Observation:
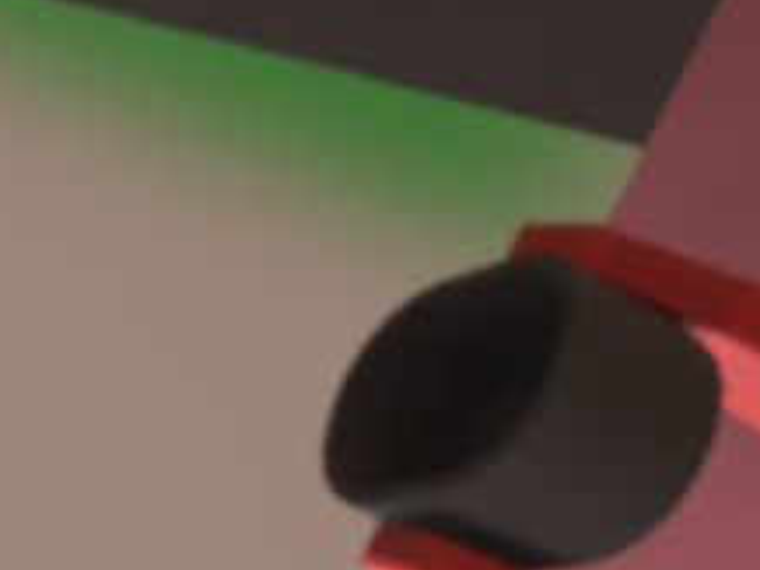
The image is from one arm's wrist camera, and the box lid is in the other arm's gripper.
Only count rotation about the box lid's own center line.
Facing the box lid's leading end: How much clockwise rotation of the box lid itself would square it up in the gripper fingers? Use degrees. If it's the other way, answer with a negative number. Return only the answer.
16
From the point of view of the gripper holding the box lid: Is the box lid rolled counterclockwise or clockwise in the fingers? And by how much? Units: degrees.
clockwise, 16 deg
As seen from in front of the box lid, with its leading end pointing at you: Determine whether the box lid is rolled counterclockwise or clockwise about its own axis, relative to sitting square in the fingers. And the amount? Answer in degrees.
counterclockwise, 16 deg
